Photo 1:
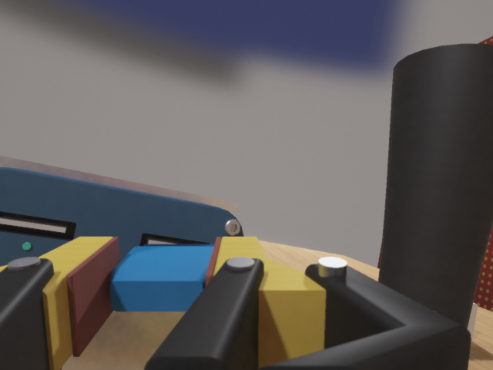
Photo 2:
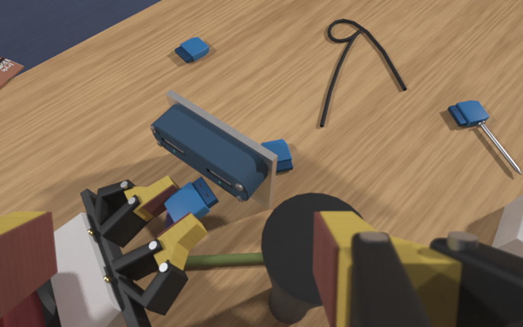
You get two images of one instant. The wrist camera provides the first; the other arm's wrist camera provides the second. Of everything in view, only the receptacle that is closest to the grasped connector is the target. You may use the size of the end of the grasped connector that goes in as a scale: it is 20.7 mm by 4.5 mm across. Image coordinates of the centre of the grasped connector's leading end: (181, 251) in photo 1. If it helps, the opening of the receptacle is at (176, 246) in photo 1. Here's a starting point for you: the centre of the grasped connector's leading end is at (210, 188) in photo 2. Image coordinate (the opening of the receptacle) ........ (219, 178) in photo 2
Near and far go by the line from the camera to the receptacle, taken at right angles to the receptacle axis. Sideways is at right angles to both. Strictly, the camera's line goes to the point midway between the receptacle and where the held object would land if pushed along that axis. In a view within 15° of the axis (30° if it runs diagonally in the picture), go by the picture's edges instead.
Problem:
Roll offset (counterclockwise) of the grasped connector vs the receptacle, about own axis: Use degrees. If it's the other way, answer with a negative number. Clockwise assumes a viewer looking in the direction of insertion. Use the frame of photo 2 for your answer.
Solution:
13.3

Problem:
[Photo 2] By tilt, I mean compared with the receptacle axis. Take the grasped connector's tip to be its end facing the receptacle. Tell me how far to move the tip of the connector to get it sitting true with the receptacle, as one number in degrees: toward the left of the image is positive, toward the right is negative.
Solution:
12.0°

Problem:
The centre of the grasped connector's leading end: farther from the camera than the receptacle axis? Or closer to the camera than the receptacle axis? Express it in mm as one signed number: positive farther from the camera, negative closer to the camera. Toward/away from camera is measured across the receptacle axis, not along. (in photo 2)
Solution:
-0.2

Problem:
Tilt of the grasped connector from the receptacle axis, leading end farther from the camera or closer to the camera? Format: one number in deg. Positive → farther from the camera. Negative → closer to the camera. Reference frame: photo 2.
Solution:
-18.5

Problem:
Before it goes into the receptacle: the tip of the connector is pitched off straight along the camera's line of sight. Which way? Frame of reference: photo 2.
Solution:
Toward the lens
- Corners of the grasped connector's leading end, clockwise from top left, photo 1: (144, 243), (217, 243), (218, 258), (145, 258)
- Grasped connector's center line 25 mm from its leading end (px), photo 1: (160, 290)
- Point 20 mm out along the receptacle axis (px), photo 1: (188, 260)
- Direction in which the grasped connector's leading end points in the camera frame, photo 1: [0.00, -0.16, 0.99]
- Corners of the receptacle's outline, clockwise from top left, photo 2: (205, 167), (232, 185), (233, 189), (206, 171)
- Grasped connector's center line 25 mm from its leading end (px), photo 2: (176, 213)
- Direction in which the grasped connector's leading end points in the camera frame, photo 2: [0.80, -0.59, 0.12]
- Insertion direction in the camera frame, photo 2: [0.59, -0.69, 0.42]
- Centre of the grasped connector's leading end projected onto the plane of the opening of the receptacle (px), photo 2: (219, 178)
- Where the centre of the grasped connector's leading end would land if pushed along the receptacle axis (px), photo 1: (176, 245)

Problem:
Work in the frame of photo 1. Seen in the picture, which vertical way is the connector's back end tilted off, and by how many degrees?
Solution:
Down, 8.1°

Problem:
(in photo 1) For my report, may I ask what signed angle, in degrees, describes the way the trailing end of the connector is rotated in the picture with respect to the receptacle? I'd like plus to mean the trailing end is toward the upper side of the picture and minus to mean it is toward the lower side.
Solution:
-8.1°
